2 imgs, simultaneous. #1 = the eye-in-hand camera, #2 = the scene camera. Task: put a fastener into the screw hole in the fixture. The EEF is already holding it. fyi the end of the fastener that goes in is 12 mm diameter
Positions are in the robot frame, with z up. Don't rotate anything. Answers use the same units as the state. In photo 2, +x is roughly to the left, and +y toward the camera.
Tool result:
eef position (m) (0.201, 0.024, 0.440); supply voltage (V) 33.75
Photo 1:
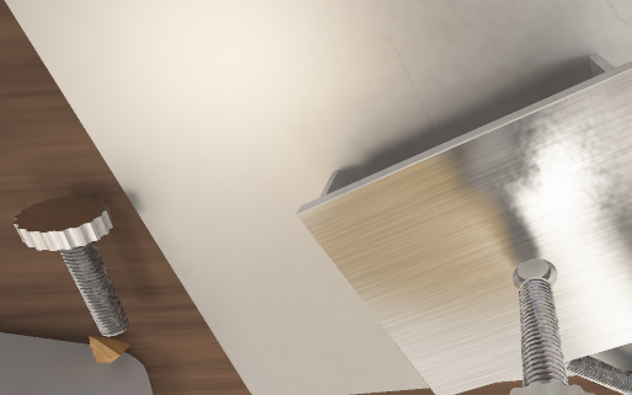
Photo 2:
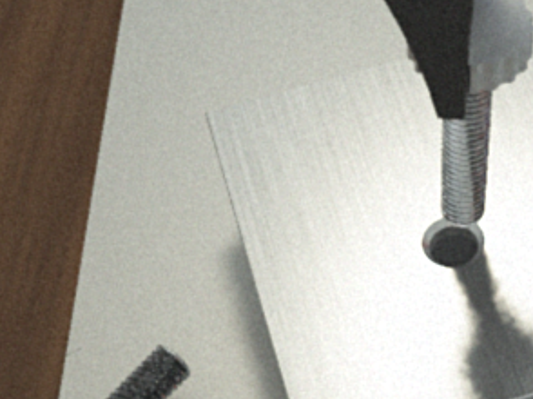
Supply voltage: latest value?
33.75 V
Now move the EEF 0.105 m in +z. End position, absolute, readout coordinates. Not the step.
(0.201, 0.024, 0.545)
